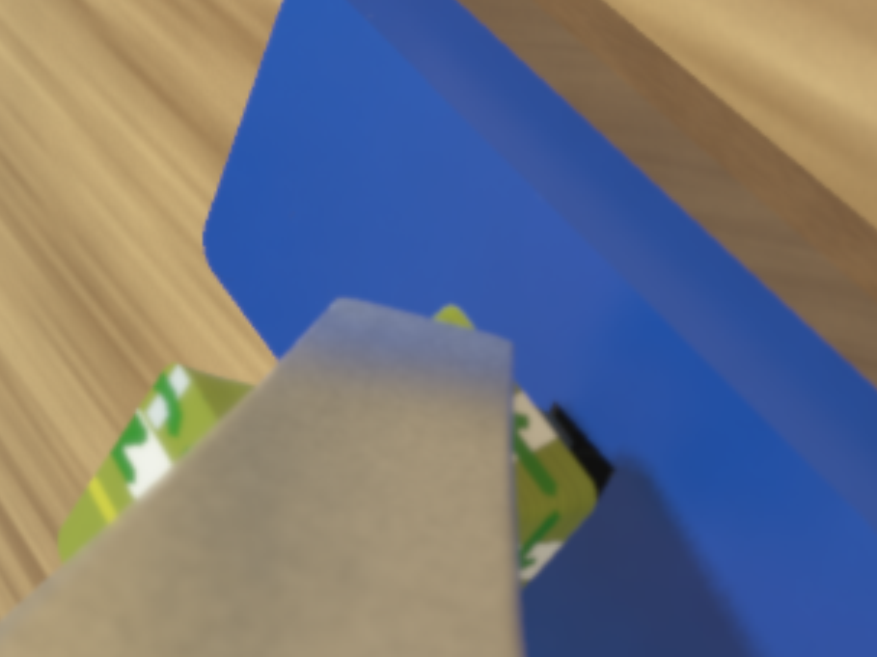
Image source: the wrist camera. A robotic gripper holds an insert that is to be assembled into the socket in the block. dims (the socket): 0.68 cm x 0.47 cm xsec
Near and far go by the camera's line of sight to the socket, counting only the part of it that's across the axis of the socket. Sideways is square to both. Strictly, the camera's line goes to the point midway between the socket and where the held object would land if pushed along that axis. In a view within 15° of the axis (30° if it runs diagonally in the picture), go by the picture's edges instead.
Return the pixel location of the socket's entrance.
[571, 458]
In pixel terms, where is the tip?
[555, 435]
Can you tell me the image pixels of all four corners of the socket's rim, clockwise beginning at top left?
[556, 406], [611, 469], [586, 511], [533, 448]
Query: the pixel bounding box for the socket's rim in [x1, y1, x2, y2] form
[533, 406, 611, 511]
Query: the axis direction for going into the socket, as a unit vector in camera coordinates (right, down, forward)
[0.63, -0.06, 0.77]
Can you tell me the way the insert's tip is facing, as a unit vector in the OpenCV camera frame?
[0.53, 0.00, 0.85]
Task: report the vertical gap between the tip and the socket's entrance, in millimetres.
1.0 mm
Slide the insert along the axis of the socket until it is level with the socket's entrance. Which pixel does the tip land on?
[563, 431]
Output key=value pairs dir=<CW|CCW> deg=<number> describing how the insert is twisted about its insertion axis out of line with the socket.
dir=CW deg=7.4
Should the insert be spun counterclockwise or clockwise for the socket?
Counterclockwise
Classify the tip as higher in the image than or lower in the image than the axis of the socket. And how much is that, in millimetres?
Higher, 2.1 mm
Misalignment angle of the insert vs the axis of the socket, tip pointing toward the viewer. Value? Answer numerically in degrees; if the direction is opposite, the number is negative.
-8.0
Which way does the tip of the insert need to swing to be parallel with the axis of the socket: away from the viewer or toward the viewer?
Toward
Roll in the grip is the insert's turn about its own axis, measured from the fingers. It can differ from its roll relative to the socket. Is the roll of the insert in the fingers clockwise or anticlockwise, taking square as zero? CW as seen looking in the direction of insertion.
Clockwise
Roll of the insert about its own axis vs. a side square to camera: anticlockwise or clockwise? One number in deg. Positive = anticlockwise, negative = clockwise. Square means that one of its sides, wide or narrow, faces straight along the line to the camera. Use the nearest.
22.9
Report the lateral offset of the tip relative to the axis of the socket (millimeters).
2.1 mm
